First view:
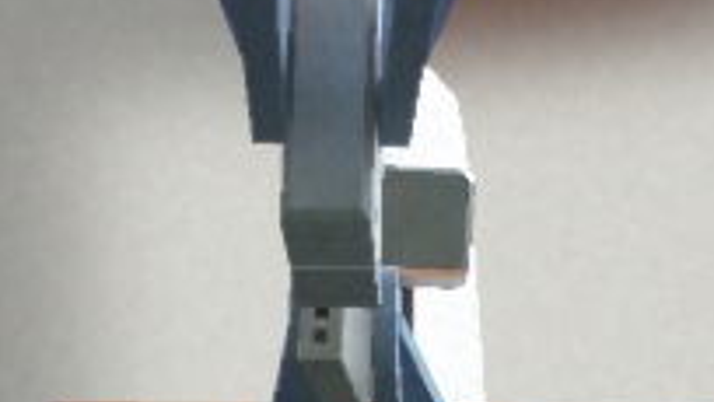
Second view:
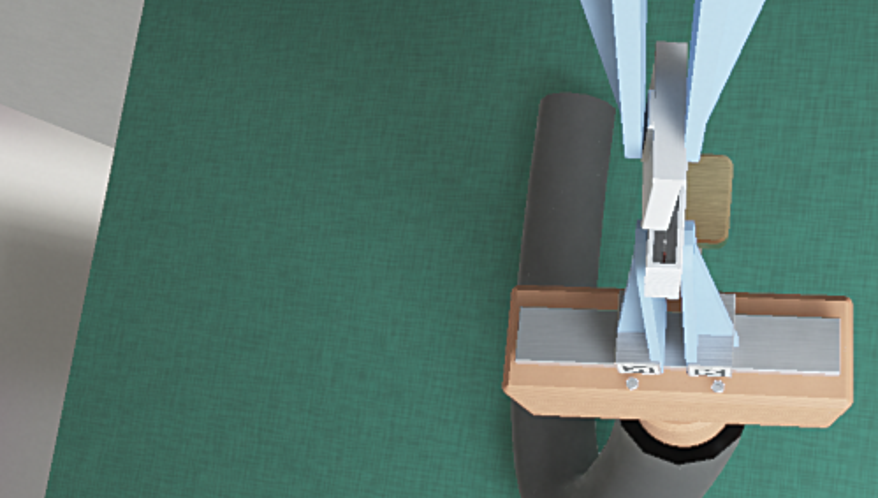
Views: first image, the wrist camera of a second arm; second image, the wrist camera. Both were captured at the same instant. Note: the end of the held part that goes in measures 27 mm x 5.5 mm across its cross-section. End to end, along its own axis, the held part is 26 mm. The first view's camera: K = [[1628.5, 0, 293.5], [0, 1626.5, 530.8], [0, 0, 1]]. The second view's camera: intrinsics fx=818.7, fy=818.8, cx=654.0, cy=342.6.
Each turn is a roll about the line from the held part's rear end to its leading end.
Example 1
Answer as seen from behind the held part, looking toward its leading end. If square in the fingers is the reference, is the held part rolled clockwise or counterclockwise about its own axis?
Counterclockwise

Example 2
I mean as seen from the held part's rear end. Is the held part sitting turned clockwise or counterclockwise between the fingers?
Counterclockwise

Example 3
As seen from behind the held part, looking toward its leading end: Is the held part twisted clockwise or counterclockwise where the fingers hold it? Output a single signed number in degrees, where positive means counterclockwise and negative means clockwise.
2
